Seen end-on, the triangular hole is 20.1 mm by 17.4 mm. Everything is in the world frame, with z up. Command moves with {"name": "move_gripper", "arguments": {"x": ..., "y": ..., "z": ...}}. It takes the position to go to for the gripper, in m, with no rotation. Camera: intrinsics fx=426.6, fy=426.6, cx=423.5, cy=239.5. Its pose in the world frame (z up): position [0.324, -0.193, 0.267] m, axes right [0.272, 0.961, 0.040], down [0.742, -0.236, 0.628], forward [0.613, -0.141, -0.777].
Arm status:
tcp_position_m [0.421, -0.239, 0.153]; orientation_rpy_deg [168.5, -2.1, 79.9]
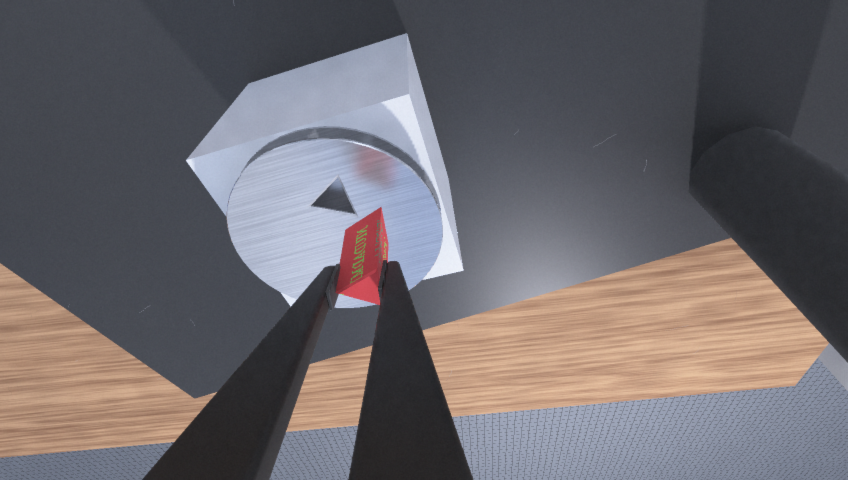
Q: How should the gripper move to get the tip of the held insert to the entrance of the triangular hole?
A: {"name": "move_gripper", "arguments": {"x": 0.417, "y": -0.256, "z": 0.133}}
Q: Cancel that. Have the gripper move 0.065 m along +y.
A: {"name": "move_gripper", "arguments": {"x": 0.421, "y": -0.174, "z": 0.153}}
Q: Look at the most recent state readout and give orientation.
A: [168.5, -2.1, 79.9]
